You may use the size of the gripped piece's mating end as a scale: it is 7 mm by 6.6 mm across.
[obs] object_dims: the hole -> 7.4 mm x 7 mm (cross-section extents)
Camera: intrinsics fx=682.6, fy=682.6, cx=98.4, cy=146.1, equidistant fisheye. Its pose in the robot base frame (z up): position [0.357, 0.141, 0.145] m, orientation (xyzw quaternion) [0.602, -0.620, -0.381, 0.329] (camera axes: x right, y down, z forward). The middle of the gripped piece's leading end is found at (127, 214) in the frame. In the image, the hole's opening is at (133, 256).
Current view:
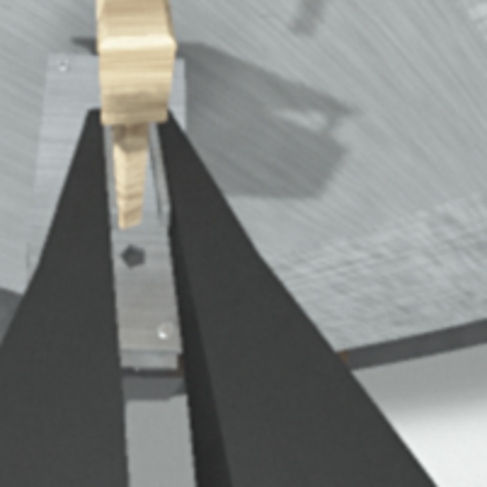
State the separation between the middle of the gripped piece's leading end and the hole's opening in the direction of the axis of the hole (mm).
33.0
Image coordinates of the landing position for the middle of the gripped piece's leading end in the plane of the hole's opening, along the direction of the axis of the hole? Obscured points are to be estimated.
(122, 263)
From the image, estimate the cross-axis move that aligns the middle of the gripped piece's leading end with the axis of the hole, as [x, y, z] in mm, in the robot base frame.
[-0.2, -2.9, -2.2]
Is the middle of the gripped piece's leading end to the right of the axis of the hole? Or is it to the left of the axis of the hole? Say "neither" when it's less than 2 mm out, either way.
left
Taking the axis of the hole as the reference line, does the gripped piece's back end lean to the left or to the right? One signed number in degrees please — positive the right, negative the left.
-1
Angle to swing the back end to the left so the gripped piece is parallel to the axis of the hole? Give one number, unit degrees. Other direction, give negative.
-1
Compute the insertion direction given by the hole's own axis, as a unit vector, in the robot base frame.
[-1.00, 0.06, 0.00]
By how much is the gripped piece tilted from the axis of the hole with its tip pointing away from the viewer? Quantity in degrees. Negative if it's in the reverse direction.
2
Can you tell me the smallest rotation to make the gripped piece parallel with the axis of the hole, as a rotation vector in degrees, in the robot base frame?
[0, 2, -1]
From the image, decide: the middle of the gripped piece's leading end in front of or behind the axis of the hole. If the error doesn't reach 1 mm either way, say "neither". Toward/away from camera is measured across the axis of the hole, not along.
in front
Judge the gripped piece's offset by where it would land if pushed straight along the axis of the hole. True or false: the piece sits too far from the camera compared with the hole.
False
